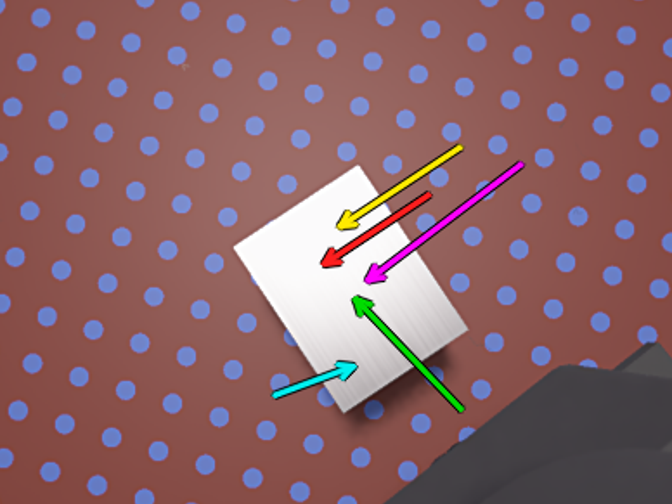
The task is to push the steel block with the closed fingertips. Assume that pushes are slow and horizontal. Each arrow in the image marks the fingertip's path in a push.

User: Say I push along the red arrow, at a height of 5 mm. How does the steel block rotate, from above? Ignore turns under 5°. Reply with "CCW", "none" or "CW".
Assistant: CCW
